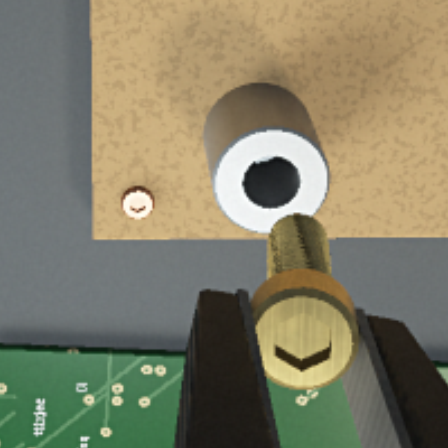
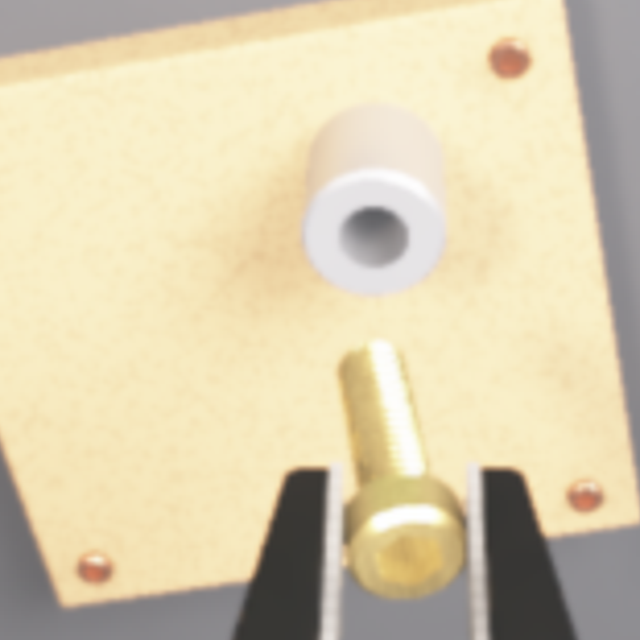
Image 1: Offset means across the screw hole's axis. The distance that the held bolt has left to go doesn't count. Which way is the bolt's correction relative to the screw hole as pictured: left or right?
Left
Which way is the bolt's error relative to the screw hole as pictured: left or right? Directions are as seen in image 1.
Right
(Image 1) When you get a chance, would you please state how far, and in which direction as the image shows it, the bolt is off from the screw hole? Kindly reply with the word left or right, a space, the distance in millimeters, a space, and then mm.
right 0.9 mm
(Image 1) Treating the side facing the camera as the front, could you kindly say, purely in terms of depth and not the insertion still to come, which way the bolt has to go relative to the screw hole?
Toward the back
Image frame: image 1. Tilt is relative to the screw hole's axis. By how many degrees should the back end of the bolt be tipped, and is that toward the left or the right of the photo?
5.0°, toward the right.
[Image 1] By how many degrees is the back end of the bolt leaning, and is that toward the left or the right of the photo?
5.0°, toward the left.
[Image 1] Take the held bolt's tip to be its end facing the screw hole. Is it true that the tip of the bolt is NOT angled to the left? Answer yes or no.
yes
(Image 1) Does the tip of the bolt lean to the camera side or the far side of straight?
It leans to the far side, by 7.2°.
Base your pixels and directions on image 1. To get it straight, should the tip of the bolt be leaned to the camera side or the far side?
Lean it 7.2° to the camera side.
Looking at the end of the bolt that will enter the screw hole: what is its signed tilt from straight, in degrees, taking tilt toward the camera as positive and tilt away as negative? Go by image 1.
-7.2°
